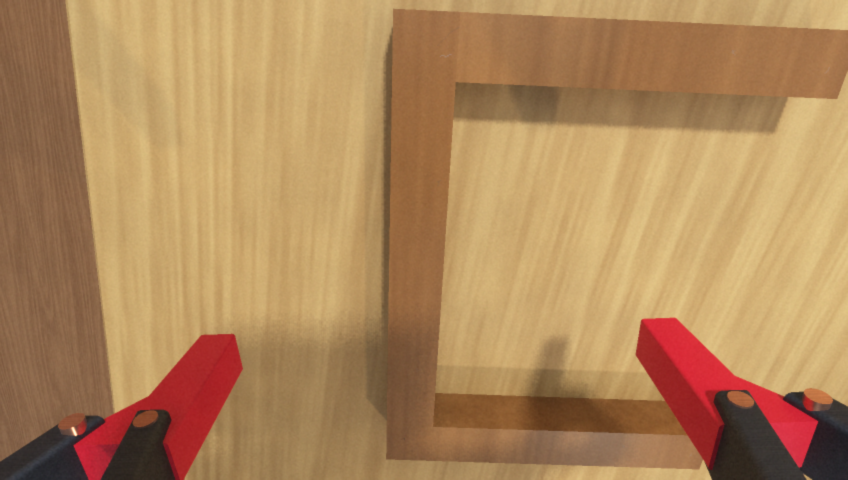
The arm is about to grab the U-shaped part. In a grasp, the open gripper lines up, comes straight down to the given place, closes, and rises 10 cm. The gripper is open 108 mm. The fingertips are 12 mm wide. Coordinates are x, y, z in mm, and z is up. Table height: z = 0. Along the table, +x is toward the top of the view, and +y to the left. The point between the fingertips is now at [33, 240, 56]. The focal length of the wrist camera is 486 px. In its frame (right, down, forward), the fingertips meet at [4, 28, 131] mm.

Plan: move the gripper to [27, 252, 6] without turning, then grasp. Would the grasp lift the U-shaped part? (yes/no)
yes
